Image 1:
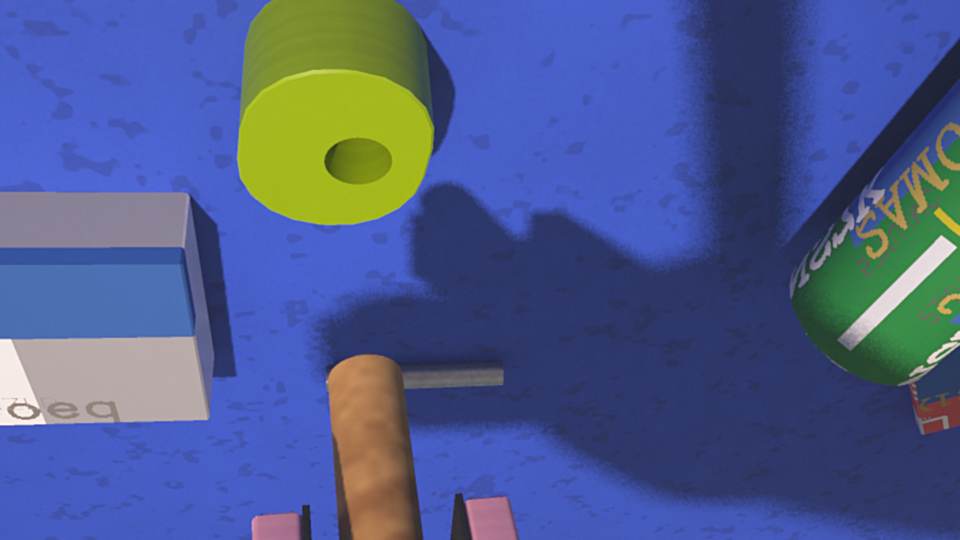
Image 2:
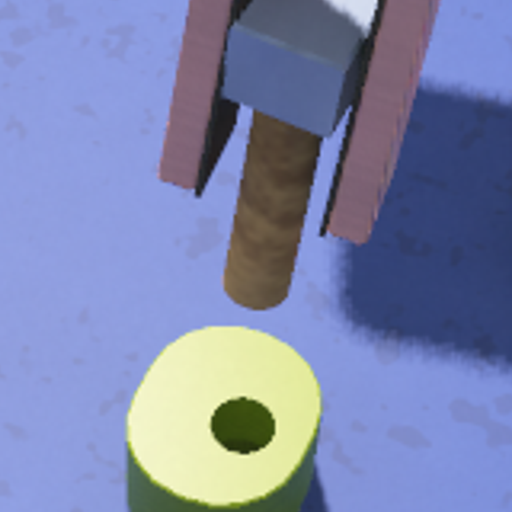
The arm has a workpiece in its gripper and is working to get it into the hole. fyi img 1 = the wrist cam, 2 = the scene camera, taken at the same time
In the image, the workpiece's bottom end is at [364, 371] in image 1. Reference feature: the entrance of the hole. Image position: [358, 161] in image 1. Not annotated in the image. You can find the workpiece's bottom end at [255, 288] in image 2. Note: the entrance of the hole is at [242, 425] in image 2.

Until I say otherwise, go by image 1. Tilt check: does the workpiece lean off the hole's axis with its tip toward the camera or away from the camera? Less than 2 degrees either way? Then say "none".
away
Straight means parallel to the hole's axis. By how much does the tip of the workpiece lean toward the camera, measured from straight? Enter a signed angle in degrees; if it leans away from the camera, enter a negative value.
-5°
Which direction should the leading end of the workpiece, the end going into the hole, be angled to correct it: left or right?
right
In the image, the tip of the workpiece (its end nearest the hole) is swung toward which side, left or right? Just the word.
left
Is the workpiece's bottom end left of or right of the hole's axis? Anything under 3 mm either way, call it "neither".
neither
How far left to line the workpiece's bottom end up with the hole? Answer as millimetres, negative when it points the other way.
0.0
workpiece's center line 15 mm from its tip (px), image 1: [375, 481]
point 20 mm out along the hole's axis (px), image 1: [361, 277]
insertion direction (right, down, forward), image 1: [-0.09, -0.79, 0.61]
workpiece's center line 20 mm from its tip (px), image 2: [276, 184]
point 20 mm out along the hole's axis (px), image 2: [250, 347]
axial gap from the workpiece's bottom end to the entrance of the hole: 33.8 mm
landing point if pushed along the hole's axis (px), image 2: [242, 426]
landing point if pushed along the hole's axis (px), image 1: [358, 162]
